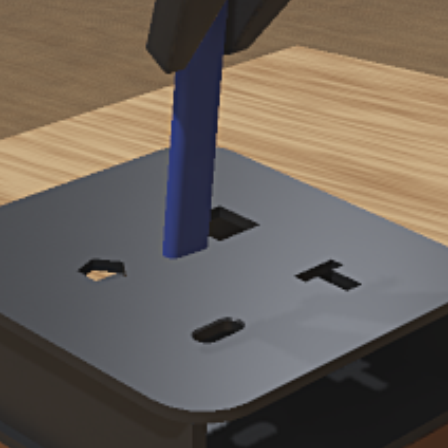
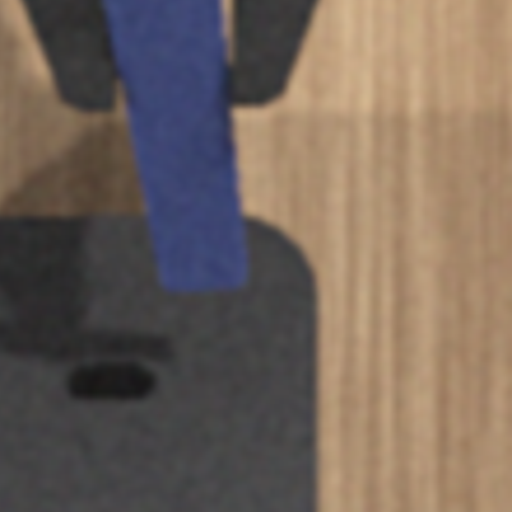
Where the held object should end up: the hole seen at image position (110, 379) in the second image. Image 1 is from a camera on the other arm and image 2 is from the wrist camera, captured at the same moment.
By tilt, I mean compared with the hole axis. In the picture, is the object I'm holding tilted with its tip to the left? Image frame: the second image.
No
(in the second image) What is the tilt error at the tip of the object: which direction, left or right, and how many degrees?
Right, 4°
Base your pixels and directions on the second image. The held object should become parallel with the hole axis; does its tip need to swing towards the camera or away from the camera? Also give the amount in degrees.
0 deg
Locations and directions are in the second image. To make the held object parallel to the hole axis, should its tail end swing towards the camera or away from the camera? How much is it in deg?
0 deg
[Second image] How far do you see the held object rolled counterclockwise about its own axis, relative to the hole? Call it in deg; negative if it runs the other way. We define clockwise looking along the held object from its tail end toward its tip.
0
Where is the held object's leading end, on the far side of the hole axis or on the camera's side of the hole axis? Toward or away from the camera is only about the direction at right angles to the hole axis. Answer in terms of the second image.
Far side
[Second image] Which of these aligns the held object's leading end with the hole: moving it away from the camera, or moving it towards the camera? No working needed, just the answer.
Towards
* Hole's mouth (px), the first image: (218, 330)
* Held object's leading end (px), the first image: (185, 250)
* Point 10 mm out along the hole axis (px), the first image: (220, 274)
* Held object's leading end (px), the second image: (203, 275)
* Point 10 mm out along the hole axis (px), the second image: (103, 338)
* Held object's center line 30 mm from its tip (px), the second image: (176, 85)
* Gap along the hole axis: 18.3 mm
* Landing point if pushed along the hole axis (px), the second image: (204, 358)
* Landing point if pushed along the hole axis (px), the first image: (182, 356)
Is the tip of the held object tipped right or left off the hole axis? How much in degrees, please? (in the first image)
Left, 3 deg
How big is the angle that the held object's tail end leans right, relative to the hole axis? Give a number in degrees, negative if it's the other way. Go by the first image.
3
